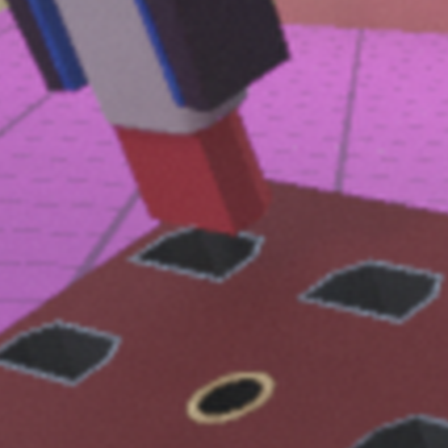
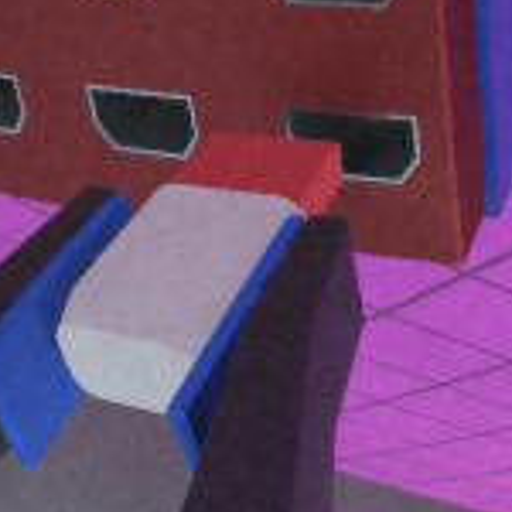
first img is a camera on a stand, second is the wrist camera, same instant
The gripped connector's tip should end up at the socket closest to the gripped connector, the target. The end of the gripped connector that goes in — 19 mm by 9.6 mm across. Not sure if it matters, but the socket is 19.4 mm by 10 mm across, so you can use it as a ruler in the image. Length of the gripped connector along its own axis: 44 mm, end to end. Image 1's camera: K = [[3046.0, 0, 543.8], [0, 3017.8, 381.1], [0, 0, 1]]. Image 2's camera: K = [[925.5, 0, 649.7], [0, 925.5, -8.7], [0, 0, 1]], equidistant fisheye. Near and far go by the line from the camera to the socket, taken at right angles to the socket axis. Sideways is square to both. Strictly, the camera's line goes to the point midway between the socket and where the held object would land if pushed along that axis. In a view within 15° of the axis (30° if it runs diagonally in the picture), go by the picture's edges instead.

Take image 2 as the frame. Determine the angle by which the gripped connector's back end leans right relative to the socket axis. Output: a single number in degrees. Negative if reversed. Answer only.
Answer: 1.3
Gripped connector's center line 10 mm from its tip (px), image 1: (193, 147)
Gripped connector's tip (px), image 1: (217, 210)
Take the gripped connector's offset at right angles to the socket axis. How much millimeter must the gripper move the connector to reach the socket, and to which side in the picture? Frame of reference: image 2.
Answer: 6.4 mm to the right
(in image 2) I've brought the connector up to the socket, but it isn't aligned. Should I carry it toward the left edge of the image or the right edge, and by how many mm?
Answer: The right edge, 6.4 mm
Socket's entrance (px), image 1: (202, 250)
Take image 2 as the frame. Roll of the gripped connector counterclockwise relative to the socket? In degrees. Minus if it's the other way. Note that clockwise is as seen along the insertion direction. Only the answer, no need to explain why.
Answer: 0.0
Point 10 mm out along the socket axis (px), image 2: (327, 181)
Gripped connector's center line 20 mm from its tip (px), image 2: (221, 247)
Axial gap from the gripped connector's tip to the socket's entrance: 8.0 mm
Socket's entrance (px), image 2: (352, 145)
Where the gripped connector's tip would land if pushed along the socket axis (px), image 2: (302, 138)
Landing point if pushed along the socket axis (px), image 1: (236, 260)
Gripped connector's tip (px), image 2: (281, 165)
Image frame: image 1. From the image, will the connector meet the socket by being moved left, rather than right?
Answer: Yes
